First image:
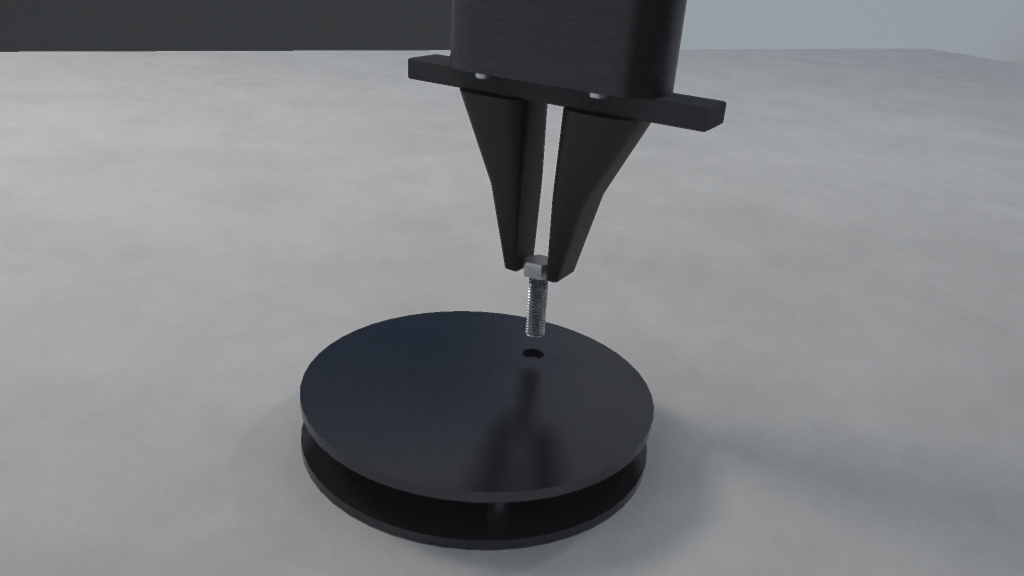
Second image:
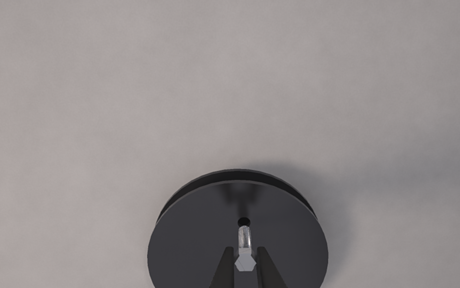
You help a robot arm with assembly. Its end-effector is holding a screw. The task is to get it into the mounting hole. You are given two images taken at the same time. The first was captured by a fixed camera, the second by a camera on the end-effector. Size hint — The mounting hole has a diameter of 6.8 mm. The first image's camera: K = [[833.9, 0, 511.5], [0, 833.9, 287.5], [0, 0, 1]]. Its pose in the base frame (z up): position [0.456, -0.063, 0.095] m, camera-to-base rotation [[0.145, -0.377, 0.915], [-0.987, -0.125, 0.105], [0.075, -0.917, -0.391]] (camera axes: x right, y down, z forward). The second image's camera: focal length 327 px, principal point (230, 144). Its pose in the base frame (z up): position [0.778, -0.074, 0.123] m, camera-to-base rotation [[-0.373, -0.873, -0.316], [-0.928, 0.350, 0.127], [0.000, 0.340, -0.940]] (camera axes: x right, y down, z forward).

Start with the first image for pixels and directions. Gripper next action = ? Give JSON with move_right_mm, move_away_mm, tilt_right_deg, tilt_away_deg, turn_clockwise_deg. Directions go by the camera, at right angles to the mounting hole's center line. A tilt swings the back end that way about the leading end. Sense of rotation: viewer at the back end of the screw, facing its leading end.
{"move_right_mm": 0.0, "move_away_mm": 0.0, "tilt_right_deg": 1, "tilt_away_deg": -1, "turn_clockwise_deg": 0}
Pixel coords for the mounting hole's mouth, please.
(533, 353)
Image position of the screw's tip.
(534, 334)
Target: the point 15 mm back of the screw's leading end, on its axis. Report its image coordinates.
(538, 288)
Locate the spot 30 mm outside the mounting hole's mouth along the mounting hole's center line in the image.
(541, 263)
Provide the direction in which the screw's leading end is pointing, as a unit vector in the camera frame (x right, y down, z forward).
[-0.05, 0.92, 0.38]
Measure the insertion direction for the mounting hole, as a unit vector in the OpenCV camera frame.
[-0.08, 0.92, 0.39]
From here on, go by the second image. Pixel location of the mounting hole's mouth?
(244, 222)
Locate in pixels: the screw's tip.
(244, 230)
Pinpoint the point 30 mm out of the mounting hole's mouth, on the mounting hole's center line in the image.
(246, 261)
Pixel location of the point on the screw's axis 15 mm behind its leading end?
(245, 249)
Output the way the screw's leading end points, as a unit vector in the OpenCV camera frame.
[0.03, -0.34, 0.94]
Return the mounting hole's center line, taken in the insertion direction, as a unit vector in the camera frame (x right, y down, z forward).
[0.00, -0.34, 0.94]
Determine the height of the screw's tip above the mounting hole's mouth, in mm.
6.8
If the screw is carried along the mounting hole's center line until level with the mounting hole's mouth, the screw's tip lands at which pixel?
(244, 222)
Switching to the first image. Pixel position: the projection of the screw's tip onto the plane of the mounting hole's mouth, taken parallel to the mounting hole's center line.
(533, 353)
